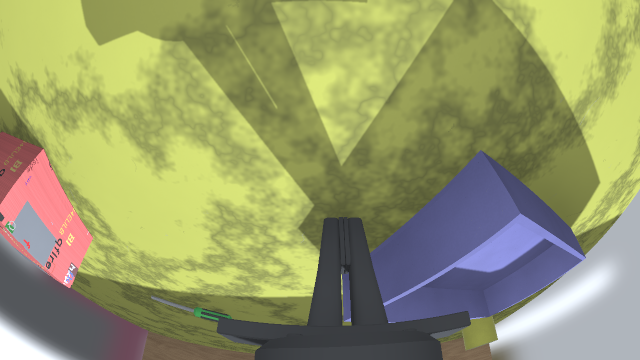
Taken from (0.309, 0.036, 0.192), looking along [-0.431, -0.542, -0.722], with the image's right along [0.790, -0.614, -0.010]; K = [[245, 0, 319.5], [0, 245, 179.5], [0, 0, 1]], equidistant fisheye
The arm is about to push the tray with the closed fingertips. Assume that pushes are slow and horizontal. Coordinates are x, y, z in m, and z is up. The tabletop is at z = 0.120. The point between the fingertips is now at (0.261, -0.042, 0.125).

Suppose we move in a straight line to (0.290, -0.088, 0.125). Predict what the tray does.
It slides along with almost no turn.
